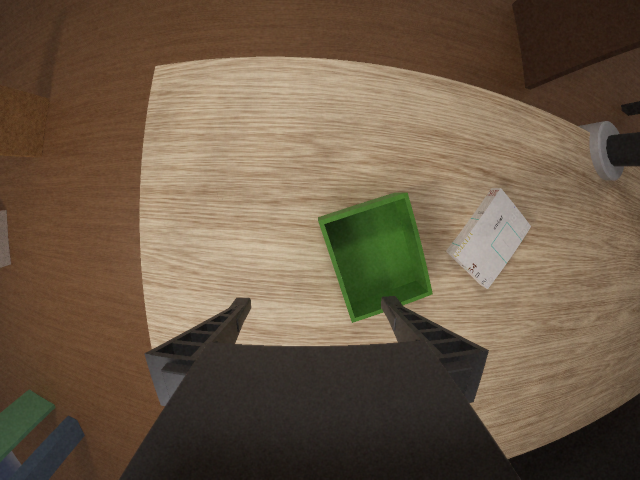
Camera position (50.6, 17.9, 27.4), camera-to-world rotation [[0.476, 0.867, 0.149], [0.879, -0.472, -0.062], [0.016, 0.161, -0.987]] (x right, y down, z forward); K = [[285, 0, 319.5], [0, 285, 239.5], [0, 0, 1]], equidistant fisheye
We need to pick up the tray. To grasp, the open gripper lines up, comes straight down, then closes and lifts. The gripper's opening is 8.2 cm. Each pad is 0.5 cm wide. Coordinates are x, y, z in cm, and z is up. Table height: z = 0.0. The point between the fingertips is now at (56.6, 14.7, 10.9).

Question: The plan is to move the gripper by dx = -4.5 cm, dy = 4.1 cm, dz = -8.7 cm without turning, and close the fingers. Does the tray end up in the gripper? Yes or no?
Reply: No

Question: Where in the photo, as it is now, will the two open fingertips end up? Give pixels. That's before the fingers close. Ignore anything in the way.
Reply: (285, 203) and (377, 203)

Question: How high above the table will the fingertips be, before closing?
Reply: 2.2 cm
